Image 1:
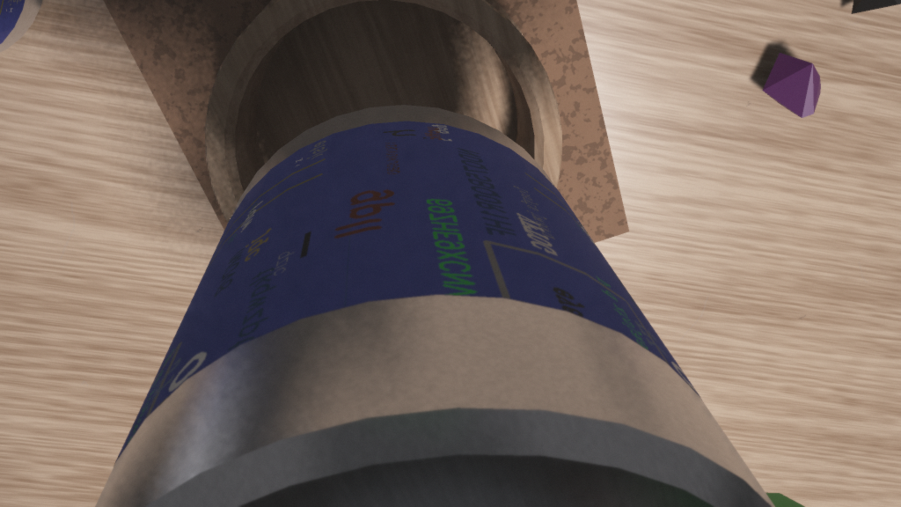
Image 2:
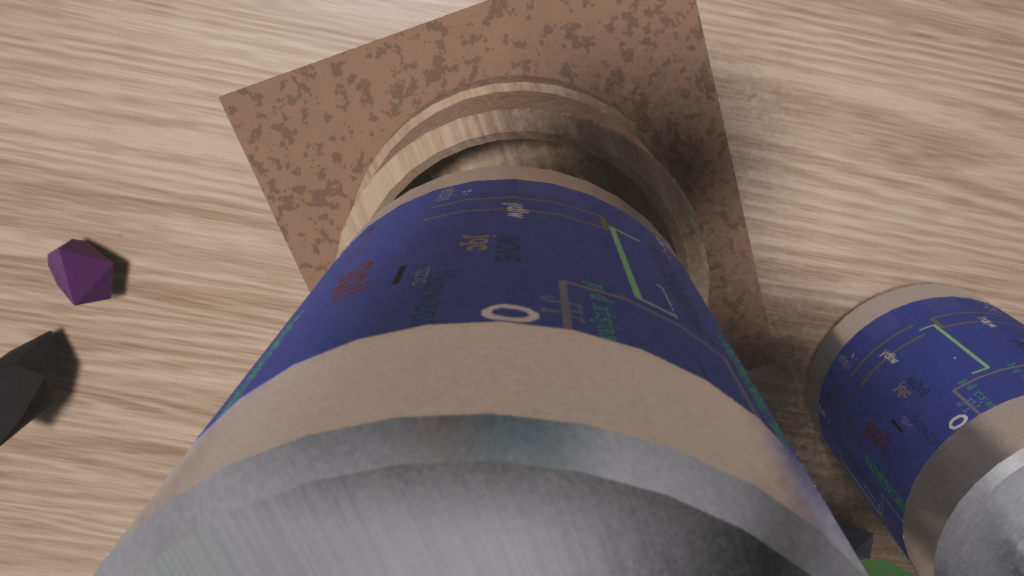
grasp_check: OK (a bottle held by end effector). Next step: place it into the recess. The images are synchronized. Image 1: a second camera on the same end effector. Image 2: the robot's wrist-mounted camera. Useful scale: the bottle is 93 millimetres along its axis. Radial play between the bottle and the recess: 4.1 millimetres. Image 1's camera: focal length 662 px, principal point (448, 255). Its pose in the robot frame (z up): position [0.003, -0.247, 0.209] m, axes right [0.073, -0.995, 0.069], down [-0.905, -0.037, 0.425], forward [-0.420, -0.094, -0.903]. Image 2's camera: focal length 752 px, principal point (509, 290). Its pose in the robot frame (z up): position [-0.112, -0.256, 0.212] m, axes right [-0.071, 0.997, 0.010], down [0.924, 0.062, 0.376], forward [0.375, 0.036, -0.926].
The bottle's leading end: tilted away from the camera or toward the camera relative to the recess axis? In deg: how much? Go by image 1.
Toward, 1.7°
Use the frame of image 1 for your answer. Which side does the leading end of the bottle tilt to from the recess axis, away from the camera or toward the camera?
Toward
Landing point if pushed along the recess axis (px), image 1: (402, 194)
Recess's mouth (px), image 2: (521, 299)
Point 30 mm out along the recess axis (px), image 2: (525, 359)
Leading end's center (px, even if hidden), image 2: (509, 351)
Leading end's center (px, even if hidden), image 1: (403, 272)
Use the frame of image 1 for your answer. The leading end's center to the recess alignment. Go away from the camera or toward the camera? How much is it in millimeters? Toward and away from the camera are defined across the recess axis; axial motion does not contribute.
Toward, 8.5 mm
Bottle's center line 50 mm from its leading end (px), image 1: (420, 462)
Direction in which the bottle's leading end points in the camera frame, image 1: [-0.10, -0.45, 0.89]
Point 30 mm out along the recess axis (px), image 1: (385, 204)
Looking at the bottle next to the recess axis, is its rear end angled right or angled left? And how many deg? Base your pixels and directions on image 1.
Right, 2.0°
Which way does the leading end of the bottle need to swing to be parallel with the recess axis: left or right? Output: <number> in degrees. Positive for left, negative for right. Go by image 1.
-2.0
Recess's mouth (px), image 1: (387, 161)
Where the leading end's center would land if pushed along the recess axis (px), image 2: (507, 264)
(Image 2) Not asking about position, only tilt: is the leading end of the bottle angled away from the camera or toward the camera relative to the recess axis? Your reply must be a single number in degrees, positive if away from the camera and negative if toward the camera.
+1.9
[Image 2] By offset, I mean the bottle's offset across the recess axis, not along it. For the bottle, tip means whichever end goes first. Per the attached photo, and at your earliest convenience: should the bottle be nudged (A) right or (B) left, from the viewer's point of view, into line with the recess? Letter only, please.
A
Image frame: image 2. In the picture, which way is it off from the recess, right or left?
left
